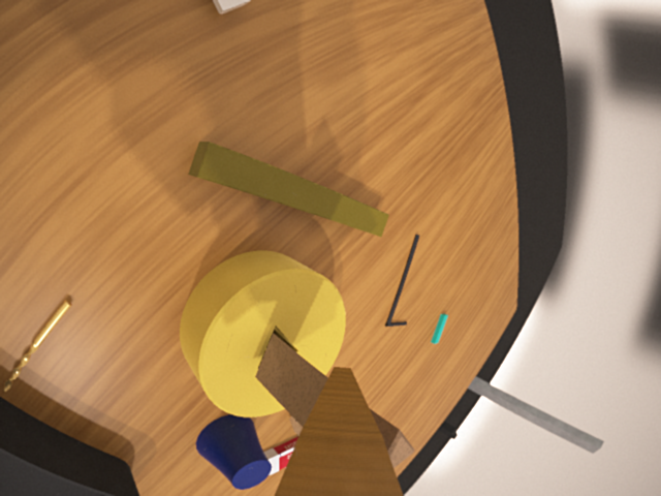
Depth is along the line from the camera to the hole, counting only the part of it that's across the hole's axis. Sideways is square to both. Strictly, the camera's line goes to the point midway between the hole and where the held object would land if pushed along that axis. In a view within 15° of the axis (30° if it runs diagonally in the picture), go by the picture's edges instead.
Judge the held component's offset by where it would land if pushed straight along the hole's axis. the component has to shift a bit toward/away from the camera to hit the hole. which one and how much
away, 4.5 mm
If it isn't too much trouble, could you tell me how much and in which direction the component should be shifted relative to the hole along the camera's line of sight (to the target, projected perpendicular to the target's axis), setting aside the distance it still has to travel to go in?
4.5 mm away from the camera
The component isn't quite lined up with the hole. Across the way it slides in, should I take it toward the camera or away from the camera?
away
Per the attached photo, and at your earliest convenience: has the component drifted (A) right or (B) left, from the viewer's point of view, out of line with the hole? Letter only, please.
B
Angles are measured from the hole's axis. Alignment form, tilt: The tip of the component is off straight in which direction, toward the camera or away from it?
The tip is off straight by 4° away from the camera.
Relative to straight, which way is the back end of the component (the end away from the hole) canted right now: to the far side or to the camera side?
Camera side
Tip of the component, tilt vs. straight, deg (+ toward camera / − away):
-4°
